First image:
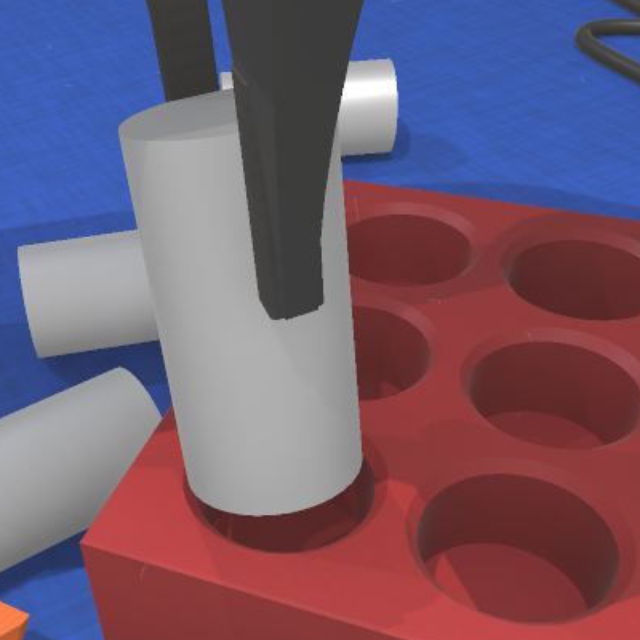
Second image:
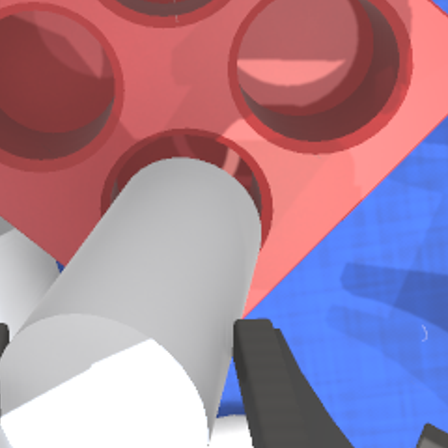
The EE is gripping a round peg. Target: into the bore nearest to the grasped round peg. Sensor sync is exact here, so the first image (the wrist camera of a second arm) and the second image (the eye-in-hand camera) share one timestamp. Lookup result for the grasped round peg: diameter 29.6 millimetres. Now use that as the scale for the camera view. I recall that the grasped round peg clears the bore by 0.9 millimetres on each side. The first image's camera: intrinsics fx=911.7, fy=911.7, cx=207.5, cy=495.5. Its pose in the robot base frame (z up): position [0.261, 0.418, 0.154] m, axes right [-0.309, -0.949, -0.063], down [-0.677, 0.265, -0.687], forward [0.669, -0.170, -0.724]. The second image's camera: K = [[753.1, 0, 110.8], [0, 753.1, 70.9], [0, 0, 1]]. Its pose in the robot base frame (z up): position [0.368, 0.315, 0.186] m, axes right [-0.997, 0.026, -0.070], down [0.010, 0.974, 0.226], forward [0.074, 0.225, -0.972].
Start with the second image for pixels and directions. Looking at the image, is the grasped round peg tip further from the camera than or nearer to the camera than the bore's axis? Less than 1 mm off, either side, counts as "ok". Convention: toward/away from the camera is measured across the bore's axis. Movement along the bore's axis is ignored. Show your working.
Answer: The second image: tip at [187, 227], bore at [185, 210]
The first image: tip at [273, 464], bore at [284, 475]
Let g be the gap along the axis, d the offset away from the second image's camera, and s the offset to the right in the second image
s ≈ 0.0 mm
In the second image it looks 3.3 mm out along the axis: 0.4 g + 0.92 d = 3.3
In the first image it looks 2.0 mm out along the axis: 0.7 g - 0.29 d - 0.65 s = 2.0
Solving: g = 3.7 mm, d = 2.0 mm
Answer: Further
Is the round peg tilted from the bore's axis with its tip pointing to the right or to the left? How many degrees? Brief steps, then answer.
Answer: Tip at [187, 227]
50 mm back along its center line: [112, 382]
If it were straight, that would be at [197, 383]
The difference has a component of 84.9 px to the left
At about 7.23 px/mm, that's 84.9 / 7.23 = 11.7 mm
Its rear end leans asin(11.7 / 50) = 14° that way, so its tip points to the right
Answer: 14° right
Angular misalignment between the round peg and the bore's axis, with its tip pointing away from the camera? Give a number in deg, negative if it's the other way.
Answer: -1
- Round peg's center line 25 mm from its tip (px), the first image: [255, 328]
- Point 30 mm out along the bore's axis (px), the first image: [284, 334]
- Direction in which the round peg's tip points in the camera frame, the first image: [0.15, 0.82, 0.55]
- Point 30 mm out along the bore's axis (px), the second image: [190, 283]
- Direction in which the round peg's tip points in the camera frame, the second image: [0.30, -0.24, 0.92]
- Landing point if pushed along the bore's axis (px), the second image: [186, 219]
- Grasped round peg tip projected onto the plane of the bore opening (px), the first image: [274, 479]
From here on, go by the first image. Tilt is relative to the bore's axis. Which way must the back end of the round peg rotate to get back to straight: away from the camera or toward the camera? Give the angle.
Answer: Toward the camera, 12°
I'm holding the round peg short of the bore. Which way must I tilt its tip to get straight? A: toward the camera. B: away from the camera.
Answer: B
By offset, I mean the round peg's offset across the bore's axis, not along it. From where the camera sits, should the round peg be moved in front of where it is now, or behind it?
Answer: behind
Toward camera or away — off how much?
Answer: 0.8 mm toward the camera.
